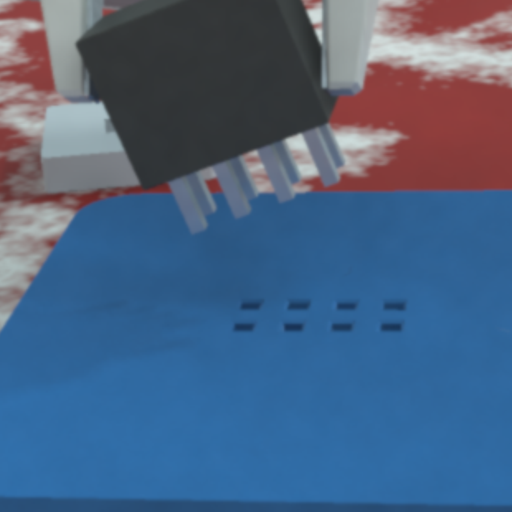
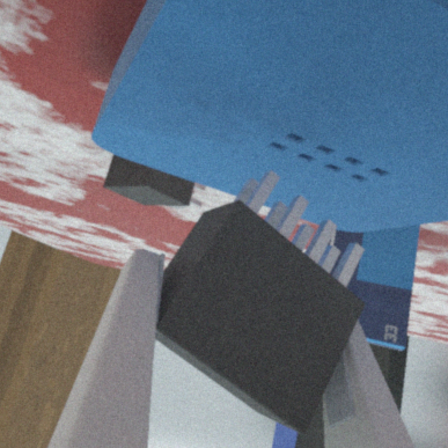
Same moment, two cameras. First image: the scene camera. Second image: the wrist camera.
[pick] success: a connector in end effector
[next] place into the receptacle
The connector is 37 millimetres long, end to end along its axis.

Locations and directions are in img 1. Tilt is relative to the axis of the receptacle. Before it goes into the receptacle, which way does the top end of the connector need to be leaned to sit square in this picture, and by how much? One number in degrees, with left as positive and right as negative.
-20°

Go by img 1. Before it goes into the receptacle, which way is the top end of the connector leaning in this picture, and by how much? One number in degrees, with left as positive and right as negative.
20°

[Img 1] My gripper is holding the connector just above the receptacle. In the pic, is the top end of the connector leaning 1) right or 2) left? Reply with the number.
2

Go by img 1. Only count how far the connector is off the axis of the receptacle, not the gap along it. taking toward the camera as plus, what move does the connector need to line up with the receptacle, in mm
+9.5 mm

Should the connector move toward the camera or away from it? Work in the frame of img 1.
toward

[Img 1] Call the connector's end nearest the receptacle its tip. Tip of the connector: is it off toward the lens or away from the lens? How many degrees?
Toward the lens, 4°

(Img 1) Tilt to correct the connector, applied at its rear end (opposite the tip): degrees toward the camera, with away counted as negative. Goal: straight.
4°

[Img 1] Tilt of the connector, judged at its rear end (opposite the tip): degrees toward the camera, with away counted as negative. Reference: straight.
-4°

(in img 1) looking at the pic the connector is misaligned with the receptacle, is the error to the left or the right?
to the left

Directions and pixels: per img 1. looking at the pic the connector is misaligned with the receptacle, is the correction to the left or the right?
to the right

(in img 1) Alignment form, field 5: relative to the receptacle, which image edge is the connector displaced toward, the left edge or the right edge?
Left edge
